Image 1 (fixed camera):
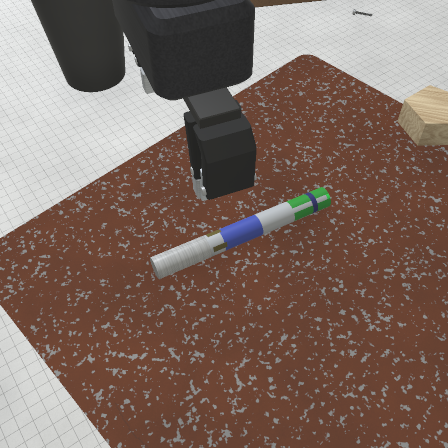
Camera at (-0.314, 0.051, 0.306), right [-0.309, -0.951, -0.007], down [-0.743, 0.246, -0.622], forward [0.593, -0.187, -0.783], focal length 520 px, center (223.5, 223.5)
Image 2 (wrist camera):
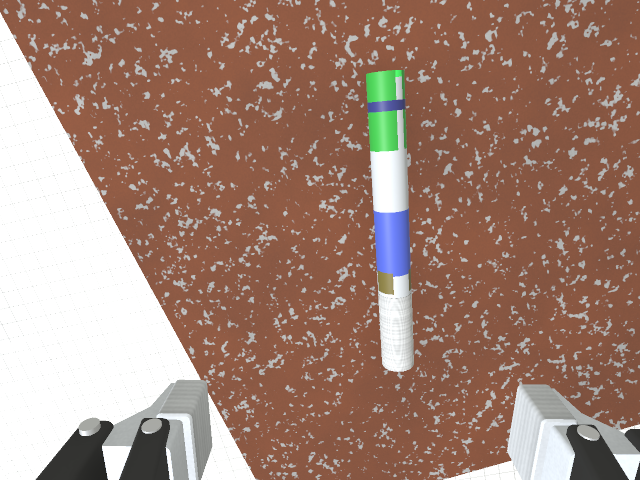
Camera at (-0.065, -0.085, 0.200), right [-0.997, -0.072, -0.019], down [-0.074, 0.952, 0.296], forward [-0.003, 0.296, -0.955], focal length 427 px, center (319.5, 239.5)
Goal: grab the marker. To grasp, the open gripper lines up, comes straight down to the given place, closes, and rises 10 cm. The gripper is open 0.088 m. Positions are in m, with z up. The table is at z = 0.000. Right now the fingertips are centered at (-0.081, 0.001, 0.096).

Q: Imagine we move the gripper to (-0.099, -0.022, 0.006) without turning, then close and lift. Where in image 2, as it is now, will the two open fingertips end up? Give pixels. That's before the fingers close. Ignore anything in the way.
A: (297, 249) and (482, 250)

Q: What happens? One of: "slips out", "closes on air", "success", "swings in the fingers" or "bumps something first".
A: success
